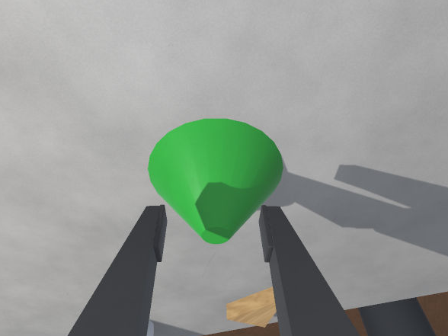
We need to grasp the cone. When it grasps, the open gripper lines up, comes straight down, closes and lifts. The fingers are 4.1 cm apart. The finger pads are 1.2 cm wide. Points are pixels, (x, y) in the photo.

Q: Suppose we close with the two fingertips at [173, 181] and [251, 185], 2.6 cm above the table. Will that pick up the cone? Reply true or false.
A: false
